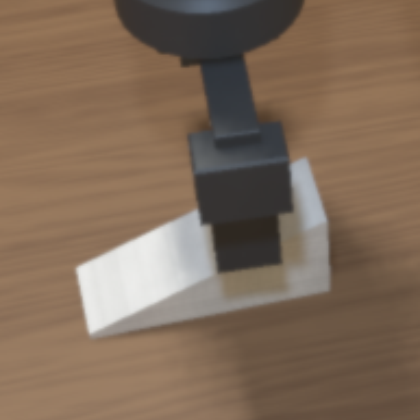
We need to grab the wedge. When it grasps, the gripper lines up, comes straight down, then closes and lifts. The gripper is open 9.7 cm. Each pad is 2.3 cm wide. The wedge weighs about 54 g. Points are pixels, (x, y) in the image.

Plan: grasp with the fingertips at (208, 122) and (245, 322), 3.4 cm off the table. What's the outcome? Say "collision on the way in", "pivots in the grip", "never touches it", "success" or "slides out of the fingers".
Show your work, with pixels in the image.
Way in: clear.
Between the pads: nothing. They close 0.4 cm short of it.
Answer: never touches it
